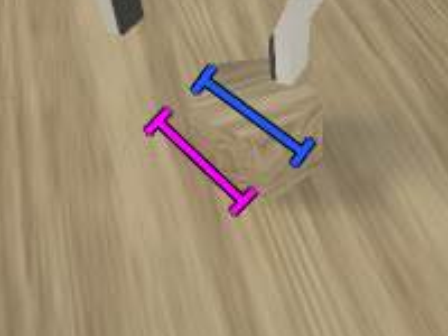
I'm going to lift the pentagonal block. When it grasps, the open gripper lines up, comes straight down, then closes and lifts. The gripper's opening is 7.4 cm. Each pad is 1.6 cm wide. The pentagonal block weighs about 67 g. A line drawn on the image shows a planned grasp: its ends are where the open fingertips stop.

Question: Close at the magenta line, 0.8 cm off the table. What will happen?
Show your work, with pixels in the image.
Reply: Open fingertips: [157, 121] and [243, 201]
Way in: clear.
The fingers overlap it by 3.6 cm from their tips.
They only catch its edge, so the first finger pushes it aside.
Answer: A finger catches its edge, and pushes it aside.
